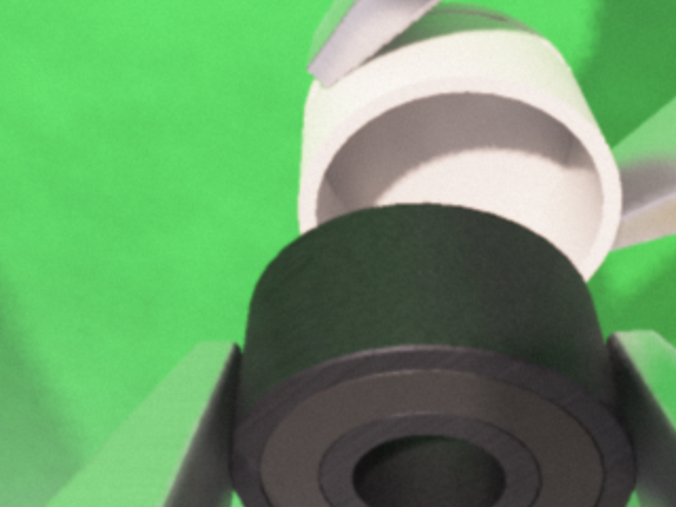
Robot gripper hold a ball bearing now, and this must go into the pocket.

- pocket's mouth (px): [457, 215]
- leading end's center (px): [418, 330]
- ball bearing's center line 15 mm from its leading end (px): [425, 438]
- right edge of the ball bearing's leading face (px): [595, 317]
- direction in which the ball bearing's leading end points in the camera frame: [0.07, -0.53, 0.85]
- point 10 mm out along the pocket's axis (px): [465, 258]
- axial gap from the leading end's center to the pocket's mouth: 2.76 cm
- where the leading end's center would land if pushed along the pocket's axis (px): [403, 198]
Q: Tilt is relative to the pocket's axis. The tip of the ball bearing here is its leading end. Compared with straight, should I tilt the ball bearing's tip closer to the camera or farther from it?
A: Farther from the camera.
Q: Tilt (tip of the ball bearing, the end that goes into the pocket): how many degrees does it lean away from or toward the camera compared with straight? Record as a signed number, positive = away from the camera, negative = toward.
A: -5°
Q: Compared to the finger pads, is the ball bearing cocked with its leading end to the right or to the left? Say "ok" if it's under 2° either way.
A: ok
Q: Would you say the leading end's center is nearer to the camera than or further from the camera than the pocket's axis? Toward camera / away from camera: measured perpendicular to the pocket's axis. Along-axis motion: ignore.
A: nearer
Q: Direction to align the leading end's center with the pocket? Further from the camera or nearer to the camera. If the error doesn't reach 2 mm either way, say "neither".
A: further
